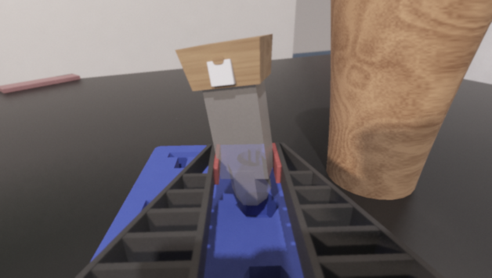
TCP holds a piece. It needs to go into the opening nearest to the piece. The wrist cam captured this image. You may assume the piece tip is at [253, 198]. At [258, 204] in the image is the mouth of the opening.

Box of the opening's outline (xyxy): [236, 192, 279, 218]
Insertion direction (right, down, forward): [0.01, 0.90, 0.43]
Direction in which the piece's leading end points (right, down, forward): [0.15, 0.92, 0.35]
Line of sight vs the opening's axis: 50.9°
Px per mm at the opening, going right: 2.6
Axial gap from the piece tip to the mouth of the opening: 3 mm
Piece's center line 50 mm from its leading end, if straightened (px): [253, 63]
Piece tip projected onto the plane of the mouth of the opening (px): [253, 205]
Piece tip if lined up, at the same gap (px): [258, 197]

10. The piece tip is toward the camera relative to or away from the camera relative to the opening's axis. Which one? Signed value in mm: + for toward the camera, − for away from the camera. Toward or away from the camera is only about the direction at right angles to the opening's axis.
1

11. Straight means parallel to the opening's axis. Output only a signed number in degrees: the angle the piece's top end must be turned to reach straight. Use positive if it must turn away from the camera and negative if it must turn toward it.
-4.5

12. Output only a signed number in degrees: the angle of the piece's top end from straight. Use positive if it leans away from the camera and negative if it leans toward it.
4.5

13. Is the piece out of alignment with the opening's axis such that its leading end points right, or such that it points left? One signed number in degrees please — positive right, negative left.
8.3

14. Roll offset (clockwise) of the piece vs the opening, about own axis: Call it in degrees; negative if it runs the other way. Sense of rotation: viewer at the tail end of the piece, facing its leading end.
16.1
